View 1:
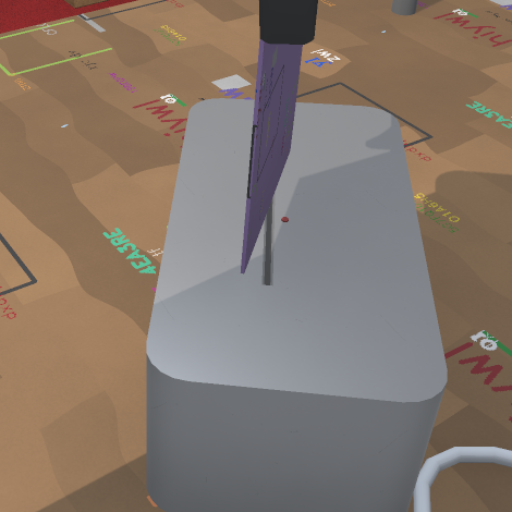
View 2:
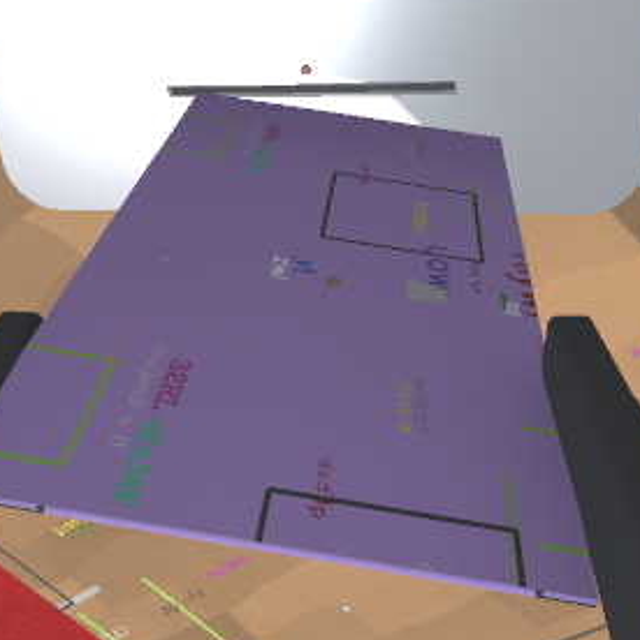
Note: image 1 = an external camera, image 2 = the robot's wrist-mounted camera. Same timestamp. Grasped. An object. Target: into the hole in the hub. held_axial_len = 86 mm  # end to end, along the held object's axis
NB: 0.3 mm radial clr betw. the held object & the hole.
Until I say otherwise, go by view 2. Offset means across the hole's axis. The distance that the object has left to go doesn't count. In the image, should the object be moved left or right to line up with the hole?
Left
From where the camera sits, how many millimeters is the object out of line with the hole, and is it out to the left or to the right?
8.6 mm, to the right
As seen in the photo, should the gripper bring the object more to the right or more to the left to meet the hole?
It should bring it more to the left.
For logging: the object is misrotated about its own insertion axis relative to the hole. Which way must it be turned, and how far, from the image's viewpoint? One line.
counterclockwise 11 degrees
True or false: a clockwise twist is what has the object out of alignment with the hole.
True
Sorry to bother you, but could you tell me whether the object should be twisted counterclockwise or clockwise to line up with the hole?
Counterclockwise
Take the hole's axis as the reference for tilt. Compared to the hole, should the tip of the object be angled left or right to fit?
Right.
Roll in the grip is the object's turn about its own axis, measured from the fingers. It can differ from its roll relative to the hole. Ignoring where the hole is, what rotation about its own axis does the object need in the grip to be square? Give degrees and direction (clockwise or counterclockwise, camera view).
8° counterclockwise
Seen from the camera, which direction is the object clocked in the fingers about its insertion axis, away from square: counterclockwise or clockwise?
clockwise
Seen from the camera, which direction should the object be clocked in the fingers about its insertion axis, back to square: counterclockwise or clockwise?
counterclockwise
